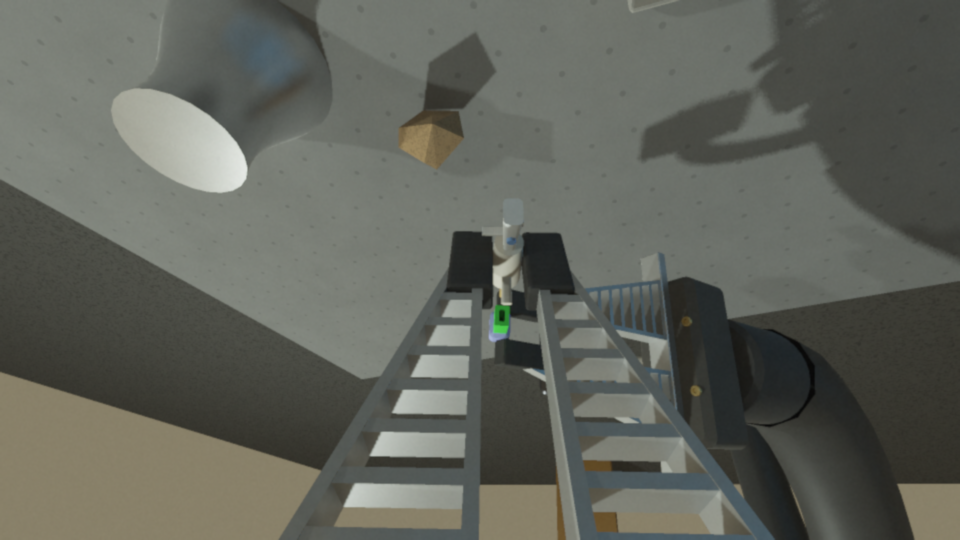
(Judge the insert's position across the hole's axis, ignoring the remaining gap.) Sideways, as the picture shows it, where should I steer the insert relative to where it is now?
Further right
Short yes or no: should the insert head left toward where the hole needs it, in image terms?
No
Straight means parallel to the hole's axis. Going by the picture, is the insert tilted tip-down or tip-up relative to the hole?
tip-down
